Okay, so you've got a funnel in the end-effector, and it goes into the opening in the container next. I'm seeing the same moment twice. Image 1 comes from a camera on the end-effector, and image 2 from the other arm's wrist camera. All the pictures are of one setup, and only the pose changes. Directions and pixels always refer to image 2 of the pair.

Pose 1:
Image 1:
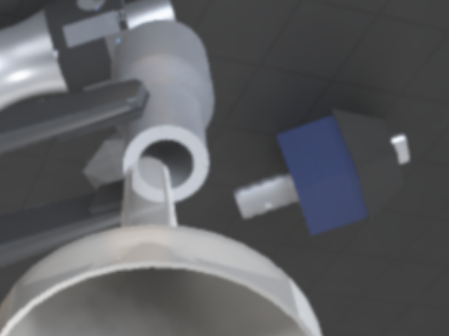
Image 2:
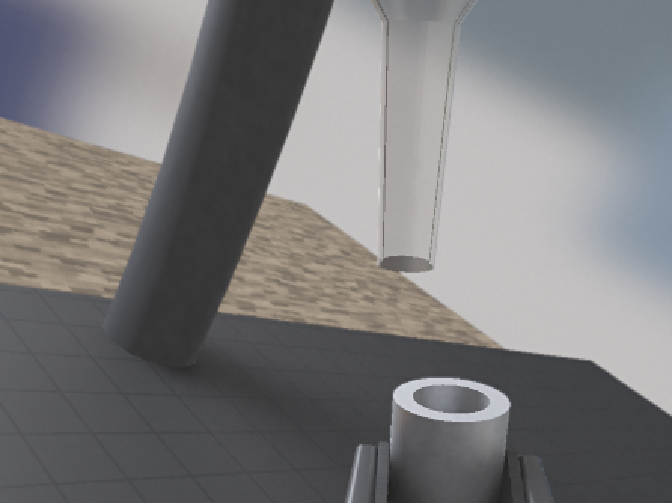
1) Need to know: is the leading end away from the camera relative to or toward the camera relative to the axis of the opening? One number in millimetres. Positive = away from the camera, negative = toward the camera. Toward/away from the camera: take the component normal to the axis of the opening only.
-2
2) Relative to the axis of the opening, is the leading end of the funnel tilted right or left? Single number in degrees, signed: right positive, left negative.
0
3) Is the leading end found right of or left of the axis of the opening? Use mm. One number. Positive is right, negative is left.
-9

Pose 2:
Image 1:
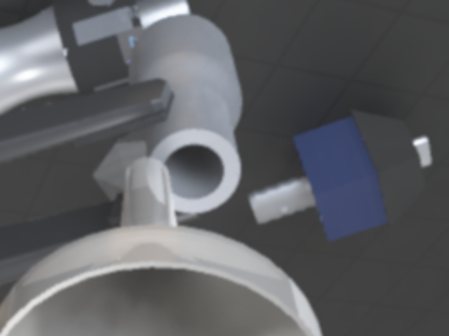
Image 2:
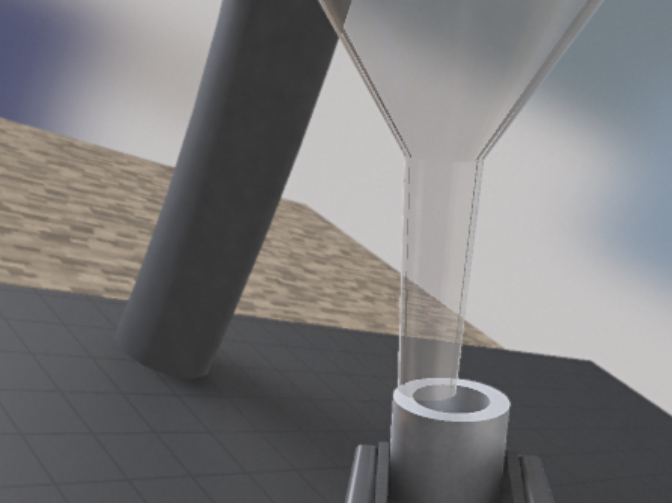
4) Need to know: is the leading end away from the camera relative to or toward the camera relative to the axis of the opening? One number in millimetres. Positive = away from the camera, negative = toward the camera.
-9
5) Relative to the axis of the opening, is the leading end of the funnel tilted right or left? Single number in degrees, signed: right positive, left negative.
0
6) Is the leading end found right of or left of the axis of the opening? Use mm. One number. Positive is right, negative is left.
-4

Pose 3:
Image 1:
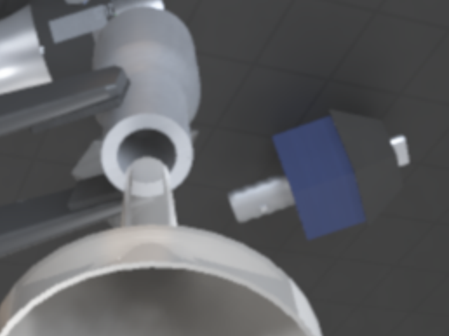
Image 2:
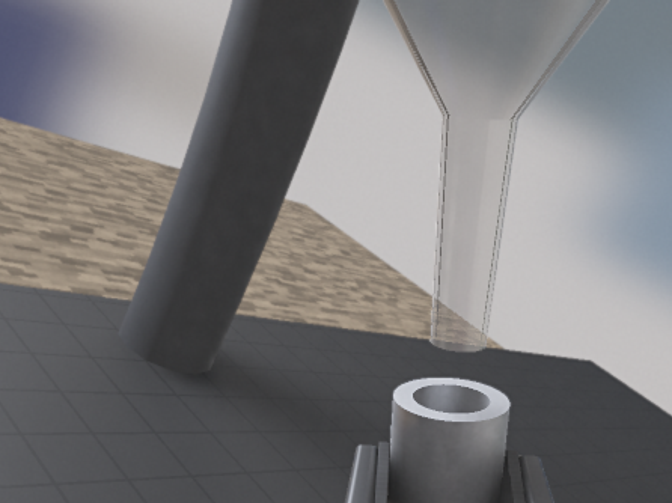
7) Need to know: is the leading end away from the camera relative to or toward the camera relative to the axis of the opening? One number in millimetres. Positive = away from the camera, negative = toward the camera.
0
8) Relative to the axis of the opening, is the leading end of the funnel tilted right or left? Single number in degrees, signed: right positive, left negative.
-1
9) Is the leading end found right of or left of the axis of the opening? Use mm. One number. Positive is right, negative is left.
0

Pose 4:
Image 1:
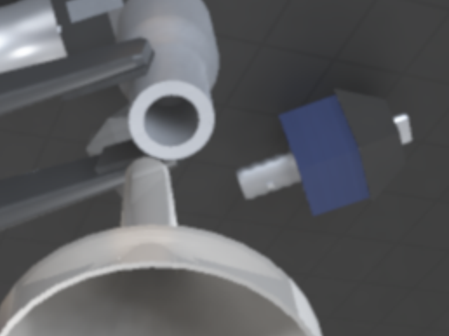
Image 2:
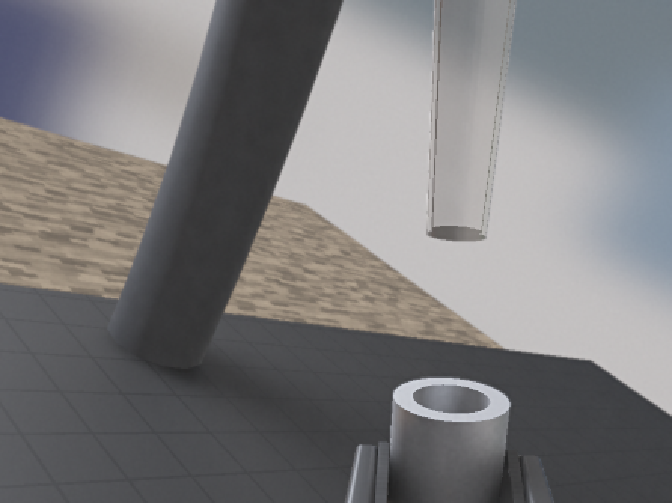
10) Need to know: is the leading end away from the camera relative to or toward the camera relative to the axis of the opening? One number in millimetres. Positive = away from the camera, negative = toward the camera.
-6
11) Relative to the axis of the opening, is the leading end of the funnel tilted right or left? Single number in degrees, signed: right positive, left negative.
0
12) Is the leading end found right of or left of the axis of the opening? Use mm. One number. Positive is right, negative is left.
-1
